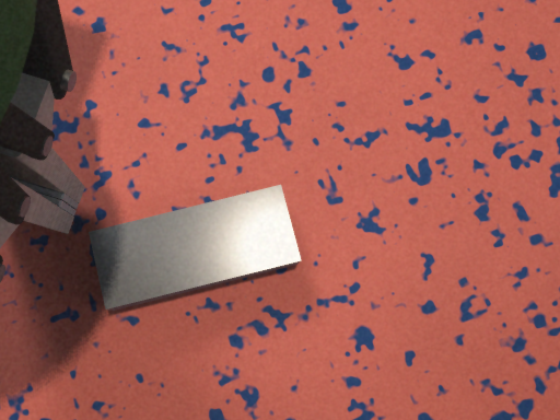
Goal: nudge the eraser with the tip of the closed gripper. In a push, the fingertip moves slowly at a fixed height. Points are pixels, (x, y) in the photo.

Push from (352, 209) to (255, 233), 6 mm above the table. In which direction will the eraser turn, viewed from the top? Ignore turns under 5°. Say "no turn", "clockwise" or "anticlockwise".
no turn
